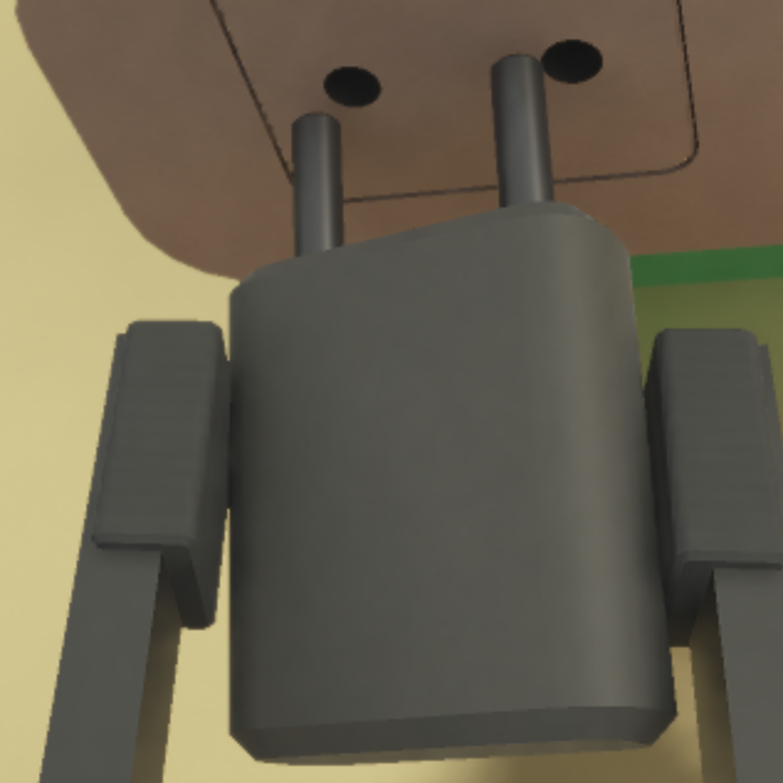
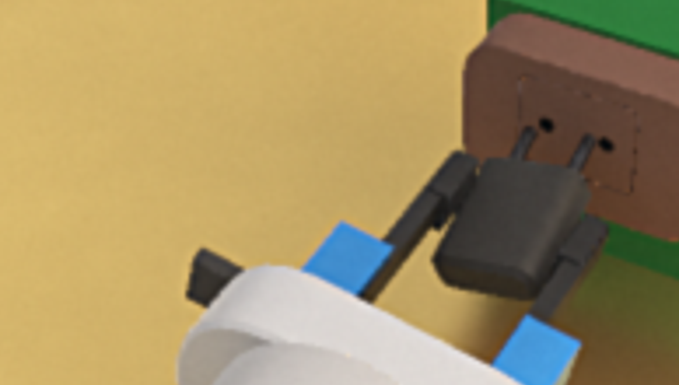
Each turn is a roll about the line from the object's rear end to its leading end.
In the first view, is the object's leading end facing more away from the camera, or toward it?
away
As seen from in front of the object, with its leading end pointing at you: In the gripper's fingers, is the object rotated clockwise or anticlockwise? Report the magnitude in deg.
clockwise, 26 degrees
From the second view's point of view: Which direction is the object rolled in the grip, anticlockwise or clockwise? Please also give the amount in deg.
anticlockwise, 26 degrees
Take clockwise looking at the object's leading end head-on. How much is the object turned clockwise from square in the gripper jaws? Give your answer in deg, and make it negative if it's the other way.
26
